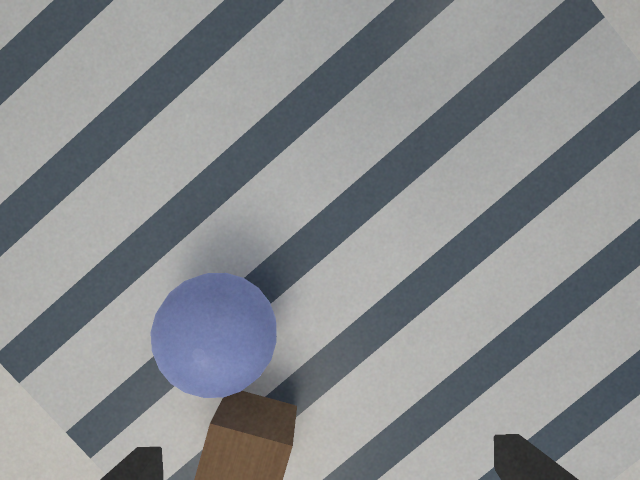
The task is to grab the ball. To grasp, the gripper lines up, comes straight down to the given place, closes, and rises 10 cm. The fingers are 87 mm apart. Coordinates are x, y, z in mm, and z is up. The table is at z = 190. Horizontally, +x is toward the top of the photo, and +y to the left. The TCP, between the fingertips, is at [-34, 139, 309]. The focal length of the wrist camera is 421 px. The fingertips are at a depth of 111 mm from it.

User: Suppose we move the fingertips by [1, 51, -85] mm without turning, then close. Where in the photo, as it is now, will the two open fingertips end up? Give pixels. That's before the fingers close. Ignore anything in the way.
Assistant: [121, 349] and [308, 342]

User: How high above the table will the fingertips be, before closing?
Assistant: 34 mm

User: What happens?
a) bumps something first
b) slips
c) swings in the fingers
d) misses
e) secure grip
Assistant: e
